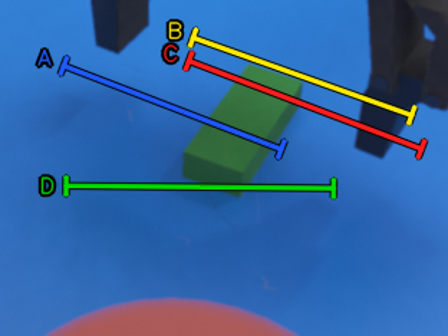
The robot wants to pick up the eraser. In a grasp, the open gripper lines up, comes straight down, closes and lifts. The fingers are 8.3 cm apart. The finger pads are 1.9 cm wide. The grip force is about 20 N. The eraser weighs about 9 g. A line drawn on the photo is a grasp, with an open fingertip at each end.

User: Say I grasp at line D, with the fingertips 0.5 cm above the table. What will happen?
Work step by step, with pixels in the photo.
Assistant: Open fingertips: (66, 185) and (333, 188)
Way in: clear.
The fingers overlap it by 0.6 cm from their tips.
They meet a corner or a slope.
That's too steep for friction to hold.
Answer: It slips out as the fingers close.
